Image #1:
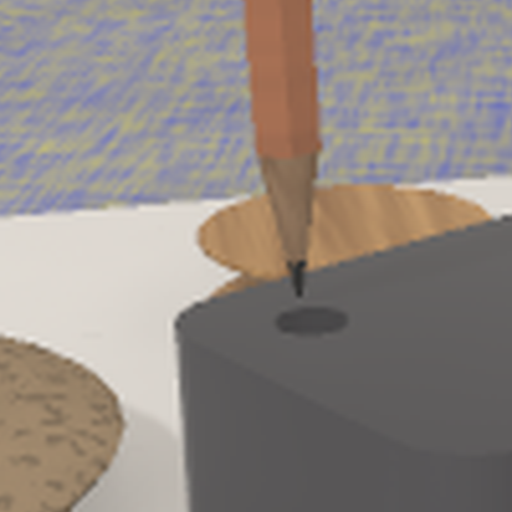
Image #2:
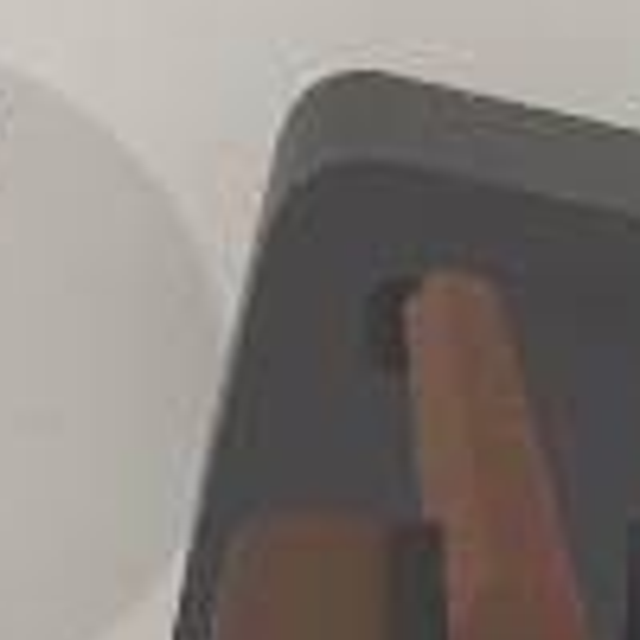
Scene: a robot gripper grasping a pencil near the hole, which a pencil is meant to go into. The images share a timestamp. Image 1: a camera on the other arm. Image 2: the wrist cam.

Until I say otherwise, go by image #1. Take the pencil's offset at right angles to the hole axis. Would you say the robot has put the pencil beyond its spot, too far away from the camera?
Yes
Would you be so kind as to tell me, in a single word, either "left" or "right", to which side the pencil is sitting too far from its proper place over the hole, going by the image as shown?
left
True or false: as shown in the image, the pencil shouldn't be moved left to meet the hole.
True
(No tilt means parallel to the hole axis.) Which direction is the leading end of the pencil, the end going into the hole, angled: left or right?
right
